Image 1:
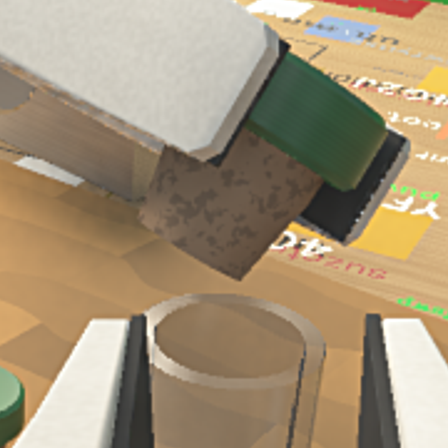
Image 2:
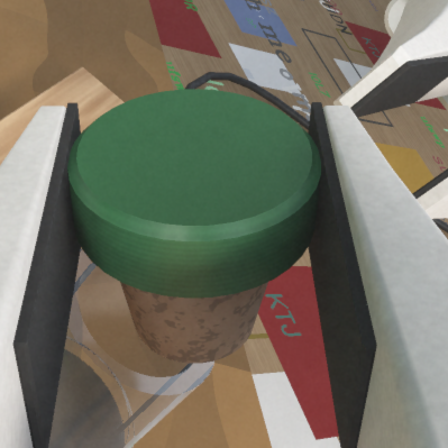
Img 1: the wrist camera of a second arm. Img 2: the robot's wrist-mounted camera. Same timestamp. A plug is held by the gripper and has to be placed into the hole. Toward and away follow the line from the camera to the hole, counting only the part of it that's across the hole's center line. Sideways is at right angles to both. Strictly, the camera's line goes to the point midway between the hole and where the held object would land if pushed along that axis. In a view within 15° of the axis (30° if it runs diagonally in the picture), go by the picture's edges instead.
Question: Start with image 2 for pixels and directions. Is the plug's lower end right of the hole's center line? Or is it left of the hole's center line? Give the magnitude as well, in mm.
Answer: Right, 5.0 mm
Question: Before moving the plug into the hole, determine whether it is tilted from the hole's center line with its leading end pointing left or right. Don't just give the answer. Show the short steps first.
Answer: Leading end at [194, 316]
20 mm back along its center line: [194, 183]
If it were straight, that would be at [295, 214]
The difference has a component of 94.5 px left
At about 9.57 px/mm, that's 94.5 / 9.57 = 9.9 mm
Its back end leans asin(9.9 / 20) = 30° that way, so its leading end points right
So: Right
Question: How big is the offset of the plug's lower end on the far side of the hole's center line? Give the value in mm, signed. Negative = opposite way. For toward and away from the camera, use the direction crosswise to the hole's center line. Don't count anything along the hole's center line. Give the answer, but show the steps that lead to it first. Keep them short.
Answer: Image 2: leading end at [194, 316], hole at [141, 313]
Image 1: leading end at [189, 249], hole at [230, 338]
Let g be the gap along the axis, d the offset away from image 2's camera, and s the offset to the right in image 2
s ≈ 5.0 mm
In image 2 it looks 3.9 mm out along the axis: 0.72 g + 0.69 d - 0.02 s = 3.9
In image 1 it looks 9.9 mm out along the axis: 0.87 g - 0.47 d - 0.13 s = 9.9
Solving: g = 9.8 mm, d = -4.4 mm
So: -4.4
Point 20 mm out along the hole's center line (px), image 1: [247, 183]
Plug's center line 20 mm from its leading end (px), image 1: [278, 100]
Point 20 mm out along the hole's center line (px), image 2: [226, 220]
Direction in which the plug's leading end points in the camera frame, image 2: [0.01, 0.80, 0.60]
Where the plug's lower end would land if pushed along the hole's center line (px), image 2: [152, 358]
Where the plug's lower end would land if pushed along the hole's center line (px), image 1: [183, 321]
